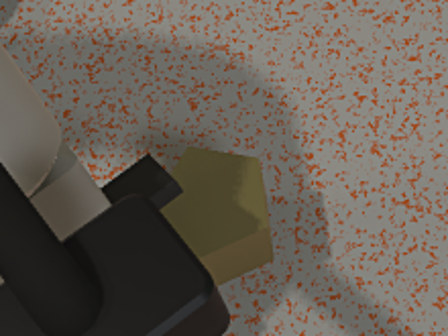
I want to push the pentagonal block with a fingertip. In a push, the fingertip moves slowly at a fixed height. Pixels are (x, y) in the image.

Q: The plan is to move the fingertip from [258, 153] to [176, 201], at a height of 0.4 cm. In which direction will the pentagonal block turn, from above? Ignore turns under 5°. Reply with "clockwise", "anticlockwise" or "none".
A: anticlockwise
